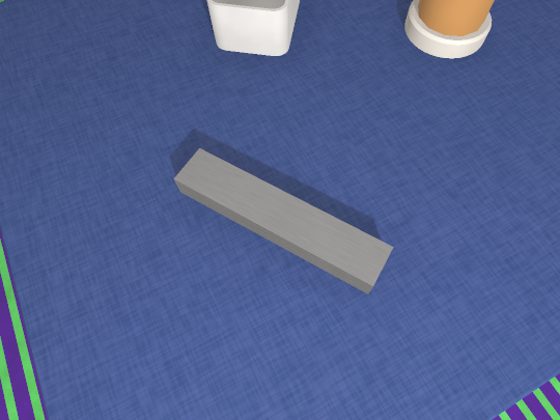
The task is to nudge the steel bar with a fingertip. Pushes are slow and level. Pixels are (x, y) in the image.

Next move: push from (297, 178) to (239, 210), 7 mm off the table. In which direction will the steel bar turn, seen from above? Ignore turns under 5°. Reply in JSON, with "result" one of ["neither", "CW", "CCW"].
{"result": "CCW"}
